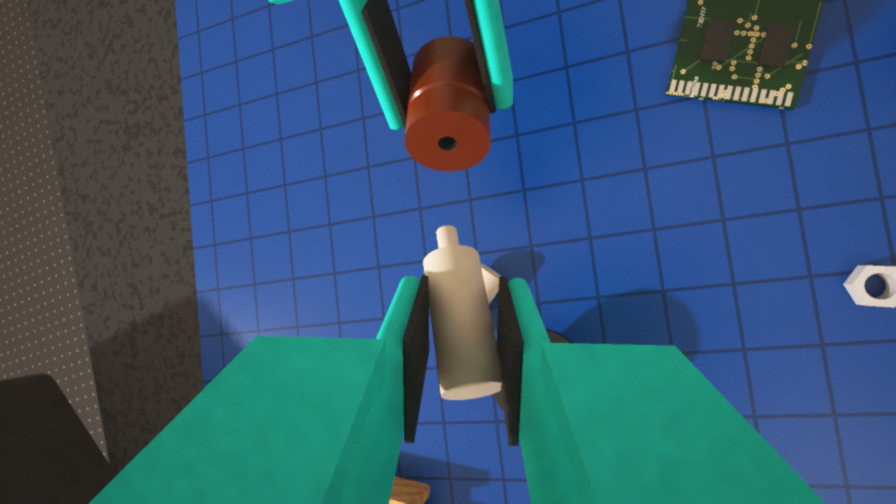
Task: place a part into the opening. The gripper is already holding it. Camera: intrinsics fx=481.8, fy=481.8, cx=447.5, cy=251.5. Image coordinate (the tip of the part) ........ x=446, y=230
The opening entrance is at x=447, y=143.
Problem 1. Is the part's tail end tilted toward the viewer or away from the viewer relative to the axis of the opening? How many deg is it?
0.4 degrees away
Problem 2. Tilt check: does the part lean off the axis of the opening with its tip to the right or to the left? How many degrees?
9.9 degrees left
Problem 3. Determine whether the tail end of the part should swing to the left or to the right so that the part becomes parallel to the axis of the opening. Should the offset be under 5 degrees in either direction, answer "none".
left
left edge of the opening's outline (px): x=438, y=143
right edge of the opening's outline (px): x=457, y=144
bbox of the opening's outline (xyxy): [438, 137, 456, 150]
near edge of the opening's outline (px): x=447, y=136
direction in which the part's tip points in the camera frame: [-0.14, -0.86, 0.49]
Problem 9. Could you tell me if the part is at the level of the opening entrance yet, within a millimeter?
no
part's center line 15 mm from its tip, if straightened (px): x=443, y=305
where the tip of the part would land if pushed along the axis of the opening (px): x=449, y=141
